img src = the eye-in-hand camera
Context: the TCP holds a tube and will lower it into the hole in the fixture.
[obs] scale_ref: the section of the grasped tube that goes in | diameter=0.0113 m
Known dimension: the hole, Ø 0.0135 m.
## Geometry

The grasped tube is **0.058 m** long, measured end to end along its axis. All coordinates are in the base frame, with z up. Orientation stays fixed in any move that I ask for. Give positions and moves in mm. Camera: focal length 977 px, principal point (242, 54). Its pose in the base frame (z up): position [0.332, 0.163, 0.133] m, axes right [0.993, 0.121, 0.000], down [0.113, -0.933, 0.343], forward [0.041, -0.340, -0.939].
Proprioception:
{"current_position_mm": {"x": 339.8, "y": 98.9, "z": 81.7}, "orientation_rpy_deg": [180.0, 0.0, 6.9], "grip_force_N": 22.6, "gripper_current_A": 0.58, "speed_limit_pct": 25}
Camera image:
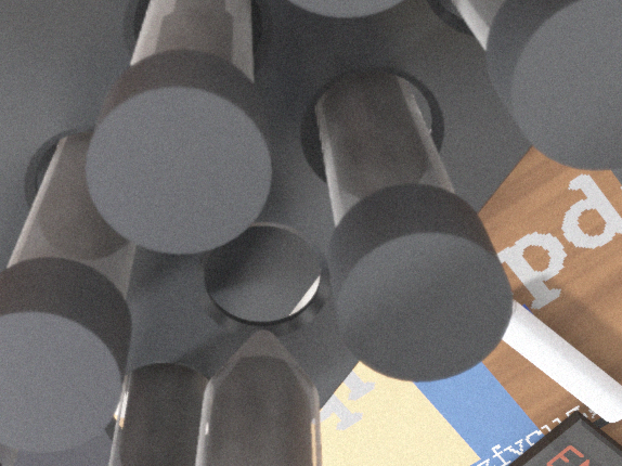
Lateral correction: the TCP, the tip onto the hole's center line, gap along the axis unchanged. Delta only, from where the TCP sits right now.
{"x": -0.1, "y": 1.6, "z": 0.0}
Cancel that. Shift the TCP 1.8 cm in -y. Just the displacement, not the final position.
{"x": 0.0, "y": -18.0, "z": 0.0}
